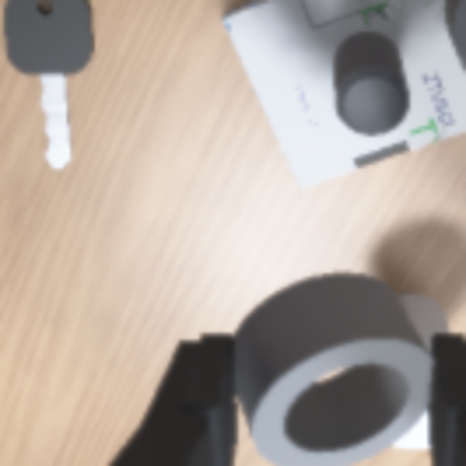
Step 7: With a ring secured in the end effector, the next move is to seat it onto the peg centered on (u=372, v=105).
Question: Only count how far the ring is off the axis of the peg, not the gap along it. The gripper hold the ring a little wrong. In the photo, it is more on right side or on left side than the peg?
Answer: Left side
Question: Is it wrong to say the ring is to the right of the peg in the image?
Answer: Yes
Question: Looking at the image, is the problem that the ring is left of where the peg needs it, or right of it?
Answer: It's left of it.
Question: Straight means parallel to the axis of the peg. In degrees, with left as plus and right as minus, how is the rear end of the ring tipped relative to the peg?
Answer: -18°
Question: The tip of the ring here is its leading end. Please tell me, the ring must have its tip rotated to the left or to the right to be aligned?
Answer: To the right.
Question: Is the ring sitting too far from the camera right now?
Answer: Yes
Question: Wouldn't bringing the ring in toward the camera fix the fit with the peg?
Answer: Yes
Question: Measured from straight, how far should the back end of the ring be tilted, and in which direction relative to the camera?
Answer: 12°, toward the camera
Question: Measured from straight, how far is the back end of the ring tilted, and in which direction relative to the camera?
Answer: 12°, away from the camera
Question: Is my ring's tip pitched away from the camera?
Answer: No.
